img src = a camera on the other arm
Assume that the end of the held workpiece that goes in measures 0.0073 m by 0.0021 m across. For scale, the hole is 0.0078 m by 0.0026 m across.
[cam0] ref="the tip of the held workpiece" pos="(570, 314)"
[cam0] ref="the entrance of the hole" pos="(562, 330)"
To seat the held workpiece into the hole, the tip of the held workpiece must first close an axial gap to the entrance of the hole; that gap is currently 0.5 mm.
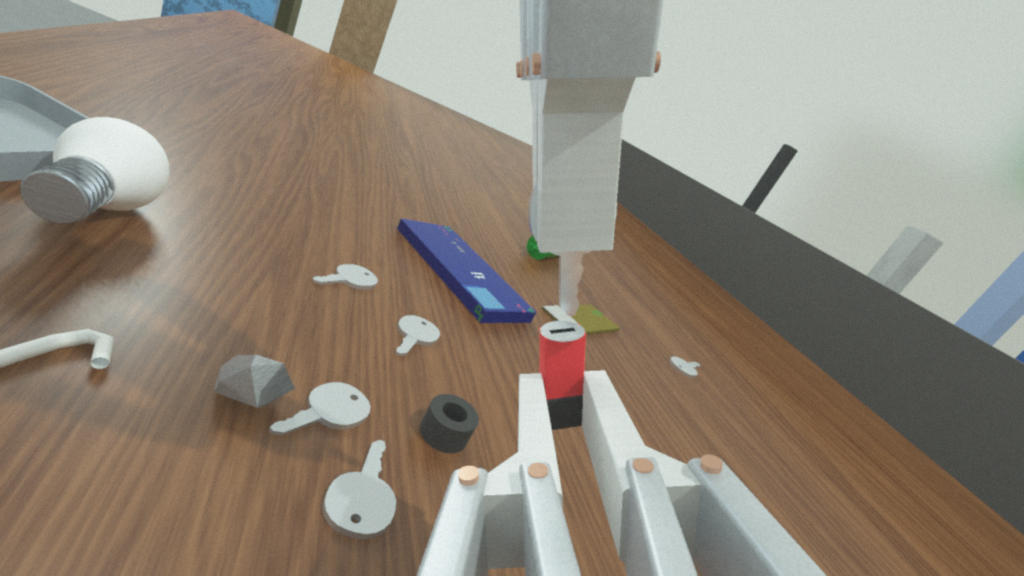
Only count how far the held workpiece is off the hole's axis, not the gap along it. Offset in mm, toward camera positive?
-11 mm
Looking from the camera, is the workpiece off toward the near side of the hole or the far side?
Far side
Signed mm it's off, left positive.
-2 mm
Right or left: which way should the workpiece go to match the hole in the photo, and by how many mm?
Left, 2 mm
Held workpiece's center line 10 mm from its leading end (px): (571, 285)
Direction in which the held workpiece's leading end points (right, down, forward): [0.03, 0.92, 0.38]
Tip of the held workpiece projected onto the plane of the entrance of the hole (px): (570, 315)
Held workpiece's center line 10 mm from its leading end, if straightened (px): (571, 285)
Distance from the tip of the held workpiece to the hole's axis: 11 mm
